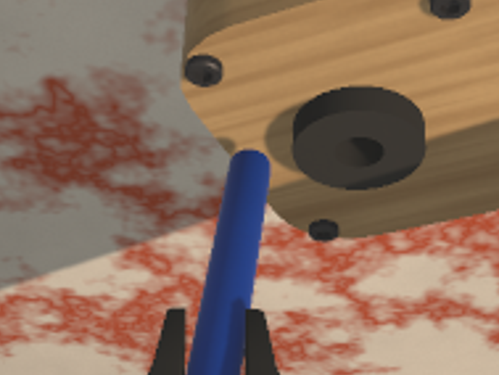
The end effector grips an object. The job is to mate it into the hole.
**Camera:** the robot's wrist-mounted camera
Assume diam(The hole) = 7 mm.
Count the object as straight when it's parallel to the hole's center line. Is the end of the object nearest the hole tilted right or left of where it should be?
right
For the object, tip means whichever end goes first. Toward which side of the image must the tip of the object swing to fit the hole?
Left
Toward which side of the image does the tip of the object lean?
Right
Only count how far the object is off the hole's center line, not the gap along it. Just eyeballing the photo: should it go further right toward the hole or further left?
It should go further right.
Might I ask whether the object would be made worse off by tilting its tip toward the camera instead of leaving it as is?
No
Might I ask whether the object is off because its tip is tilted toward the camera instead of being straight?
No
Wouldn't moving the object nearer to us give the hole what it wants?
Yes
